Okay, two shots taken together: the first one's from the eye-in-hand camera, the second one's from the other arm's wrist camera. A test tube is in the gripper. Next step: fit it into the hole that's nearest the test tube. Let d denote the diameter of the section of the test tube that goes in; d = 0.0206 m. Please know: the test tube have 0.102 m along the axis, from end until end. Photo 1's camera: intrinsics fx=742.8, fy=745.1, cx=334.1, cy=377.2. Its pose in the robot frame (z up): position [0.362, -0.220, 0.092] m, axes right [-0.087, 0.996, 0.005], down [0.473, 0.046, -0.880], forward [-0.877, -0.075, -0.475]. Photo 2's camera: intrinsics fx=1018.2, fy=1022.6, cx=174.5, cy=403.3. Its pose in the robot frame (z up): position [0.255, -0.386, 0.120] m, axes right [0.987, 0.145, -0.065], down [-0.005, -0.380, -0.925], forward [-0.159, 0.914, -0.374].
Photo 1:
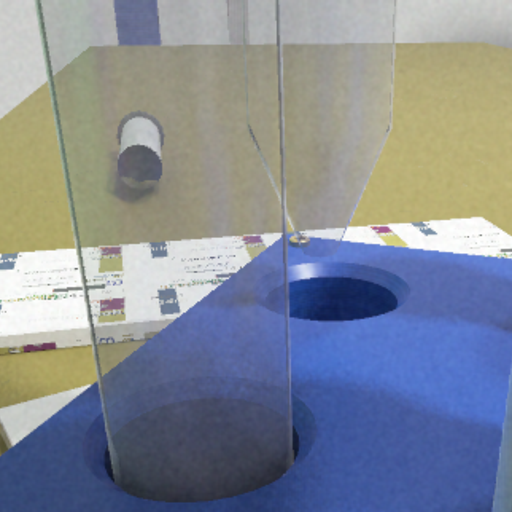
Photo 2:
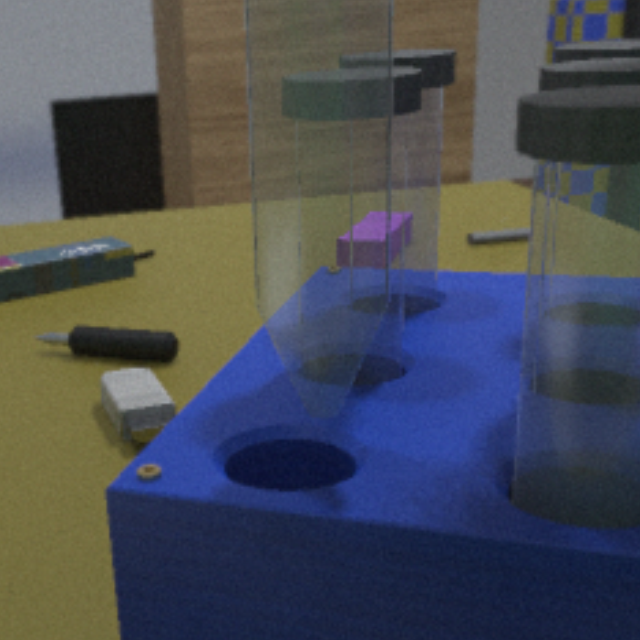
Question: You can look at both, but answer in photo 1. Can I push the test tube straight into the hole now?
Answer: No. Shift the test tube 1.8 mm right and 5.5 mm to the far side. Then push it straight in.

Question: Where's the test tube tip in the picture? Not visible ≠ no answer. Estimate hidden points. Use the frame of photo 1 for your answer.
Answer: (319, 251)

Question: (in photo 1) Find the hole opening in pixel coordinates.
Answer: (331, 289)

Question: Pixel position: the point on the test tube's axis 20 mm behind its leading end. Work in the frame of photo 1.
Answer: (319, 115)

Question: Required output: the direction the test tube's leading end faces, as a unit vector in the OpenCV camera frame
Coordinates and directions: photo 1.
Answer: [-0.01, 0.88, 0.47]

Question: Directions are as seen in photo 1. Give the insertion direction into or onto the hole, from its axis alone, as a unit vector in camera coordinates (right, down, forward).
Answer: [0.00, 0.88, 0.48]

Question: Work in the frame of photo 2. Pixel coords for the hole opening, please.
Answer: (289, 455)

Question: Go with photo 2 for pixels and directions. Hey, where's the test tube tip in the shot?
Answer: (323, 412)

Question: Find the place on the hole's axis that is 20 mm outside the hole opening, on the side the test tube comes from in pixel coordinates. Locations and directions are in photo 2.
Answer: (286, 341)

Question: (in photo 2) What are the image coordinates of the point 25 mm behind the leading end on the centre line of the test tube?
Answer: (321, 261)

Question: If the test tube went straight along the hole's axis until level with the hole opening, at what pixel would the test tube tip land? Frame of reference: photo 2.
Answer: (323, 458)

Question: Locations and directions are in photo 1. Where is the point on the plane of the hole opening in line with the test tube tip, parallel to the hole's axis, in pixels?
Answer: (320, 301)
